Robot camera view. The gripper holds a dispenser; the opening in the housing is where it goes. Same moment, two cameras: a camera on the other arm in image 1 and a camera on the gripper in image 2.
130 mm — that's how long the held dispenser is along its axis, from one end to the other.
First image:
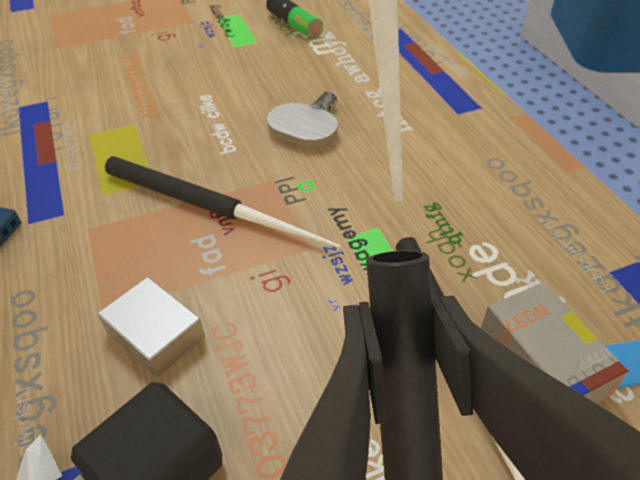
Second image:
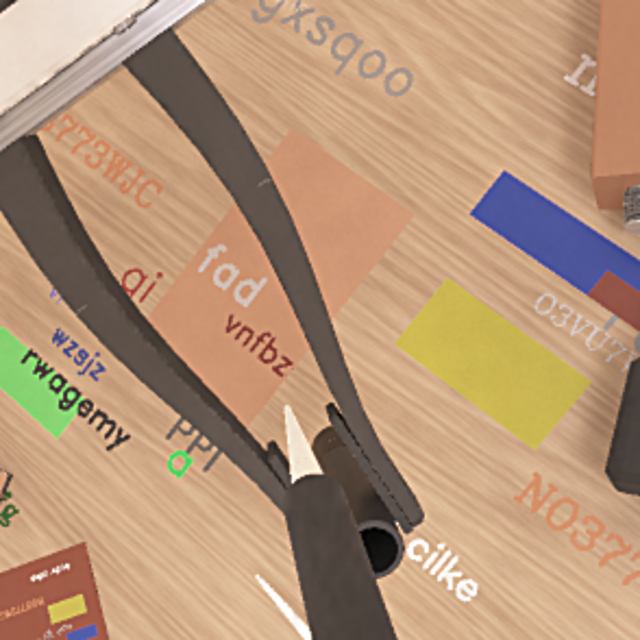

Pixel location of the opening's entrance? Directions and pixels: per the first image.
[397, 256]
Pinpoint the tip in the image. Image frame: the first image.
[398, 200]
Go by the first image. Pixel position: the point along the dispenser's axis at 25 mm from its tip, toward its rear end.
[384, 18]
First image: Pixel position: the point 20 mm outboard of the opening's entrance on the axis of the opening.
[390, 165]
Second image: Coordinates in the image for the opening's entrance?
[373, 550]
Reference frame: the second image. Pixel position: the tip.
[287, 408]
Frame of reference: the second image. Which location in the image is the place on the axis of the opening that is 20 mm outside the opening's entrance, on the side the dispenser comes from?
[386, 587]
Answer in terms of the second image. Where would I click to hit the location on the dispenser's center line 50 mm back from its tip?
[311, 493]
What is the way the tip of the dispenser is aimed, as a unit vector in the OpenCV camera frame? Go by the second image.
[-0.03, -0.36, 0.93]
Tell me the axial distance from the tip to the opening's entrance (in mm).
18 mm
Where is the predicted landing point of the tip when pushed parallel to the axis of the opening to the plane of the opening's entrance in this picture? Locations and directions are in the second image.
[281, 384]
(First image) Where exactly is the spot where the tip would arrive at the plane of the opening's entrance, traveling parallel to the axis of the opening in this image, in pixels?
[407, 318]
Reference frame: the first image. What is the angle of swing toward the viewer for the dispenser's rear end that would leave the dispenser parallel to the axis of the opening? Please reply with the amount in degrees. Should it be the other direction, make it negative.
0
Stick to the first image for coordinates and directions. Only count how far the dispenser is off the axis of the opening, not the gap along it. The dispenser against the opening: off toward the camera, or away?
toward the camera
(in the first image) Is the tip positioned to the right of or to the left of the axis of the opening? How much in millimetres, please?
right, 1 mm
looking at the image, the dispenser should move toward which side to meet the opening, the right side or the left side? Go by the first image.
the left side
